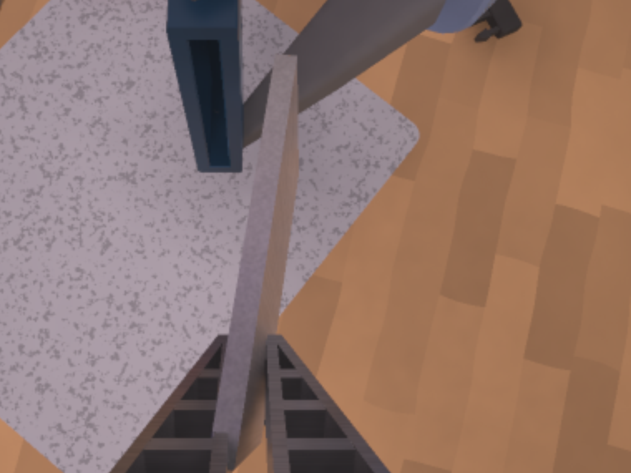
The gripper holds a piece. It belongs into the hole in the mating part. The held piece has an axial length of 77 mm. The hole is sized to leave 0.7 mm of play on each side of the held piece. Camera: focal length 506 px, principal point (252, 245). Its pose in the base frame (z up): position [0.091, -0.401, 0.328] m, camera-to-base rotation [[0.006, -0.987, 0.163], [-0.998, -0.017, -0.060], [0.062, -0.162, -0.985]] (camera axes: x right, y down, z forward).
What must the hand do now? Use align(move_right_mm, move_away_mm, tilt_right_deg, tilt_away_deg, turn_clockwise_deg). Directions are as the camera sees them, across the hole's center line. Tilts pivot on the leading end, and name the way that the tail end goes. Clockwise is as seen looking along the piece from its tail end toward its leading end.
align(-19.0, -0.6, 9, 0, 6)
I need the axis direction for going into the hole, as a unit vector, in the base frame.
[0.99, 0.00, -0.13]
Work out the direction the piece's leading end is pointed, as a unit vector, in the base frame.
[0.98, -0.15, -0.11]
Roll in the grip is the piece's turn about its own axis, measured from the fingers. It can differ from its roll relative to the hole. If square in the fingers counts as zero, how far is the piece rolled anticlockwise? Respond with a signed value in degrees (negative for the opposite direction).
+6
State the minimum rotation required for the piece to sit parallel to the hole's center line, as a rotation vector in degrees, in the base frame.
[1, 1, 9]
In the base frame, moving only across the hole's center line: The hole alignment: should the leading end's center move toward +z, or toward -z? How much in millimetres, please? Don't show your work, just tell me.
-z, 0.6 mm
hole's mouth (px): (213, 117)
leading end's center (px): (289, 126)
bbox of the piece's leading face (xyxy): [275, 53, 298, 174]
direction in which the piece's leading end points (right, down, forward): [0.15, -0.95, 0.28]
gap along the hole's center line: 2.1 mm
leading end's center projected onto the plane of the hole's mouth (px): (289, 118)
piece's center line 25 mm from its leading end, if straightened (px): (291, 220)
